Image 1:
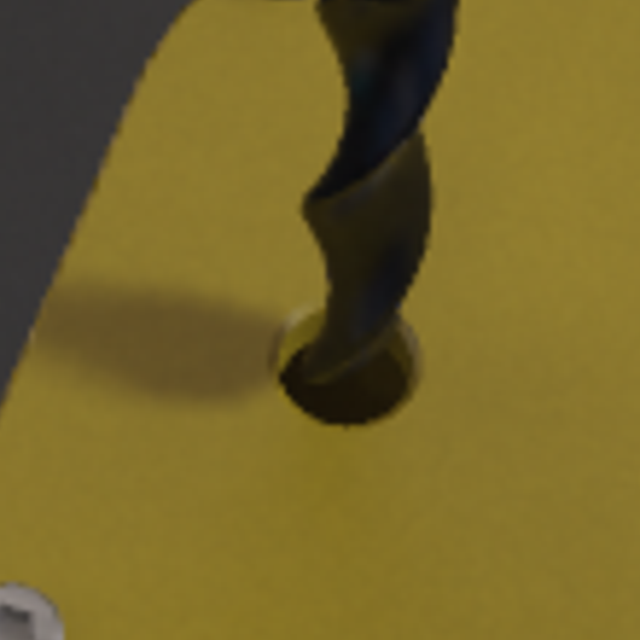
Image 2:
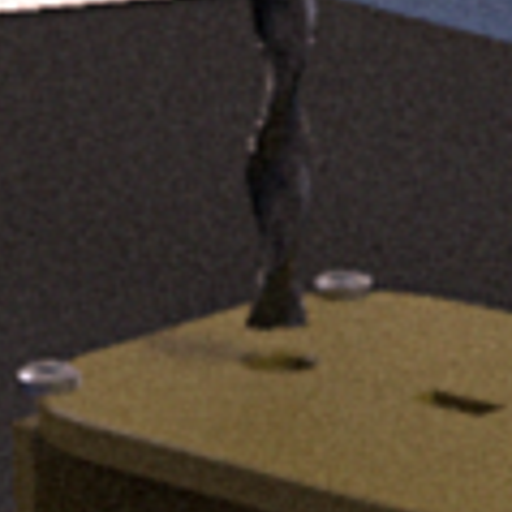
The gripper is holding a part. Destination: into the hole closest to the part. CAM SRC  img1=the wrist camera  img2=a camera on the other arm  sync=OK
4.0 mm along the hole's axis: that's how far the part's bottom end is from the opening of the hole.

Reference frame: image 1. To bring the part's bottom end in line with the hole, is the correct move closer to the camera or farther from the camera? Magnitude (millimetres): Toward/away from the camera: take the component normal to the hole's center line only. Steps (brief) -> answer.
Image 1: lower end at (351, 342), hole at (345, 360)
Image 2: lower end at (276, 326), hole at (279, 361)
Let g be the gap along the axis, d the offset away from image 1's camera, and s the offset to the right in image 1
s ≈ 0.2 mm
In image 1 it looks 1.0 mm out along the axis: 0.47 g + 0.88 d = 1.0
In image 2 it looks 3.5 mm out along the axis: 0.96 g + 0.25 d - 0.13 s = 3.5
Solving: g = 3.9 mm, d = -1.0 mm
Final answer: 1.0 mm farther
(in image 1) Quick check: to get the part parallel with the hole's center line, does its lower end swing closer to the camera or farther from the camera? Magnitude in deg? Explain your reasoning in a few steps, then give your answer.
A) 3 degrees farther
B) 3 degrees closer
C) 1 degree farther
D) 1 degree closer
If it were straight, the part would be seen about 29° from end-on
It's seen about 32° from end-on
Its rear end leans 32 - 29 = 3° farther from the camera, so its lower end points closer to the camera
Final answer: A
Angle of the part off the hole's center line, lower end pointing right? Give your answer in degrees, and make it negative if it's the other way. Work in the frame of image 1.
0
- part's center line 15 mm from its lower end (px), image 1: (367, 190)
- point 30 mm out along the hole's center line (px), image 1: (373, 72)
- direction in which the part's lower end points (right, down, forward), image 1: [-0.12, 0.64, 0.76]
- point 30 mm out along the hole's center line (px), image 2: (278, 71)
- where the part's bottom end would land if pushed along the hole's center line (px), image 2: (276, 363)
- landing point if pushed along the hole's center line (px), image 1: (348, 377)
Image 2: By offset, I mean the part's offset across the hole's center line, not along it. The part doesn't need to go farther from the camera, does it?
Yes, it does.
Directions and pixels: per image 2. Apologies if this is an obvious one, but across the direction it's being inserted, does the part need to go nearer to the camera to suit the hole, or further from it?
further
